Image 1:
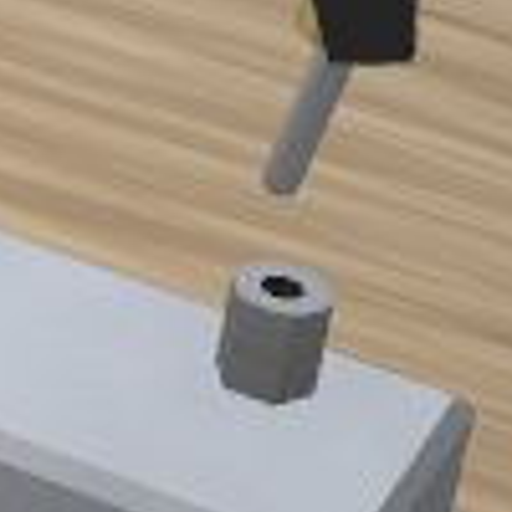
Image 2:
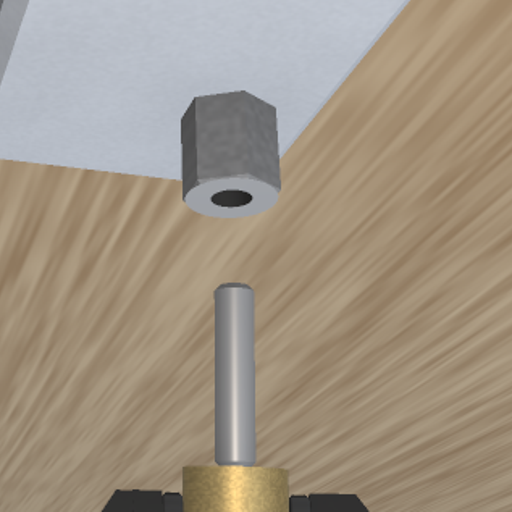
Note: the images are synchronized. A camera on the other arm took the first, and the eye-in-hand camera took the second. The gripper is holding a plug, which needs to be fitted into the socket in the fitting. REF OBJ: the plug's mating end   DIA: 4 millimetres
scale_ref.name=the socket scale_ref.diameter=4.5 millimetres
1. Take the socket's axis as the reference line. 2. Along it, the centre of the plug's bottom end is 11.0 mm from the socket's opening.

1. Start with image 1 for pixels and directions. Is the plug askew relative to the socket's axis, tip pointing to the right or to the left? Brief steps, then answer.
Tip at (276, 188)
10 mm back along its center line: (313, 105)
If it were straight, that would be at (294, 98)
The difference has a component of 19.6 px to the right
At about 10.34 px/mm, that's 19.6 / 10.34 = 1.9 mm
Its back end leans asin(1.9 / 10) = 11° that way, so its tip points to the left
Final answer: Left
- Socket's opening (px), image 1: (283, 287)
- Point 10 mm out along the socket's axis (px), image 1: (300, 200)
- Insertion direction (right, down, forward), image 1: [-0.14, 0.91, 0.38]
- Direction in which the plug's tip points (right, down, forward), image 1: [-0.32, 0.85, 0.42]
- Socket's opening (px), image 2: (231, 198)
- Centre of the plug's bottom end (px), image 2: (234, 285)
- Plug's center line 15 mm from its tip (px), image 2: (235, 436)
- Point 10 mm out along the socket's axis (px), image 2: (235, 285)
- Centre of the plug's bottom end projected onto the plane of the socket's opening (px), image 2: (229, 188)
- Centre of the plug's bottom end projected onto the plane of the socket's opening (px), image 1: (257, 284)
